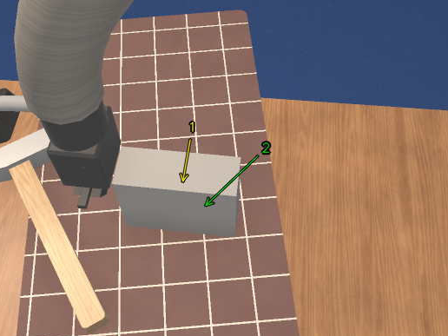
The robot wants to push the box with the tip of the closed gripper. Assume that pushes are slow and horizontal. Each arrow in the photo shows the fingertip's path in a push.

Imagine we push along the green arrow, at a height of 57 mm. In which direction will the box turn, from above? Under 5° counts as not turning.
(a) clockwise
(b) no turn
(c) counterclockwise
a
